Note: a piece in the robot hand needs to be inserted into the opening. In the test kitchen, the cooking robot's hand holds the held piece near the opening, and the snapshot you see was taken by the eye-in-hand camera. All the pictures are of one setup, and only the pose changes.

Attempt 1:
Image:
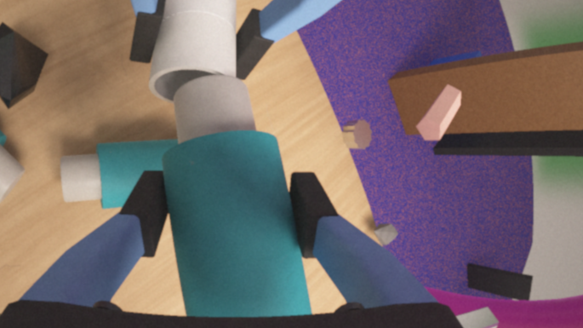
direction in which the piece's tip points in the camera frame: [-0.18, -0.95, 0.26]

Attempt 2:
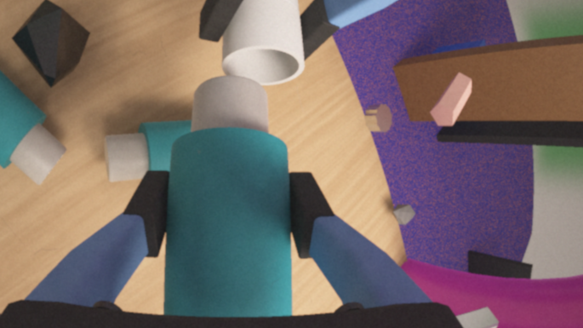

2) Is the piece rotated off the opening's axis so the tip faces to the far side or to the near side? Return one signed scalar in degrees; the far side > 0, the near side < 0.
+7
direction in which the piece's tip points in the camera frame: [0.00, -0.94, 0.35]
